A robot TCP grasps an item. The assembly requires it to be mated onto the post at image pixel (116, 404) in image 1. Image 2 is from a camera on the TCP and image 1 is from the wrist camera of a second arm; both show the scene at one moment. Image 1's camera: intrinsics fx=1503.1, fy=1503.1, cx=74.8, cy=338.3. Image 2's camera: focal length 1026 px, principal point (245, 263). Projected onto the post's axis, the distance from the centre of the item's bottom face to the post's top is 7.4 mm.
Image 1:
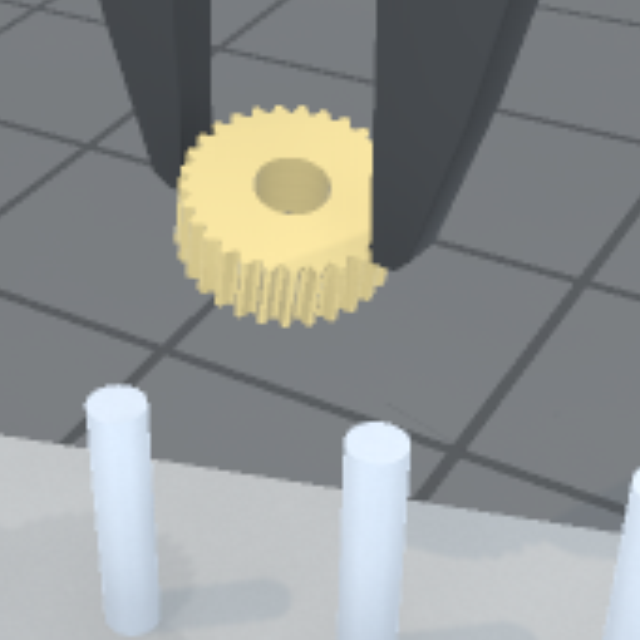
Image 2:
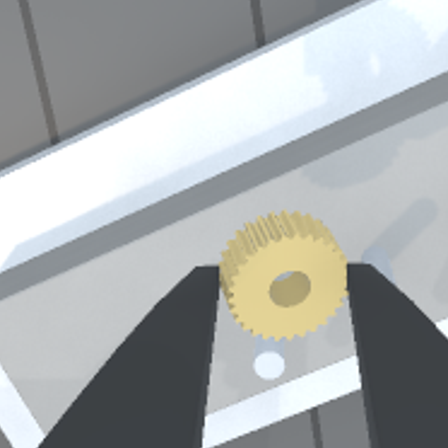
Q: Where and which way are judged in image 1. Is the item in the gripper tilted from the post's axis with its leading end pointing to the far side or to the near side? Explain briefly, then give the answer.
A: If it were straight, the item would be seen about 58° from end-on
It's seen about 41° from end-on
Its rear end leans 58 - 41 = 17° to the near side, so its leading end points to the far side
Answer: far side
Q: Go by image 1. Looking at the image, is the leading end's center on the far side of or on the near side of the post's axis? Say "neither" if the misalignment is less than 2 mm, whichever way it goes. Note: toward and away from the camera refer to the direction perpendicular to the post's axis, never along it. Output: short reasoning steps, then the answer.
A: Image 1: leading end at (283, 240), post at (116, 404)
Image 2: leading end at (278, 263), post at (269, 365)
Let g be the gap along the axis, d the offset away from image 1's camera, and s the offset to the right in image 1
s ≈ 18.3 mm
In image 1 it looks 16.5 mm out along the axis: 0.79 g + 0.62 d - 0.05 s = 16.5
In image 2 it looks -19.5 mm out along the axis: 0.47 g - 0.66 d - 0.58 s = -19.5
Solving: g = 7.4 mm, d = 18.7 mm
Answer: far side
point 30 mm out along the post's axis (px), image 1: (96, 148)
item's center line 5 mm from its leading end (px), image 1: (288, 210)
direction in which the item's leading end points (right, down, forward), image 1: [0.01, 0.59, 0.80]
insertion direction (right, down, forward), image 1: [0.08, 0.81, 0.58]
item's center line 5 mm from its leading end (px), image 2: (284, 277)
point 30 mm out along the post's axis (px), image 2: (268, 443)
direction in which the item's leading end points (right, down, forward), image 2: [-0.23, -0.53, 0.82]
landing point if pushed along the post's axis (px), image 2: (277, 249)
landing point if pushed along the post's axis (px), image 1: (283, 296)
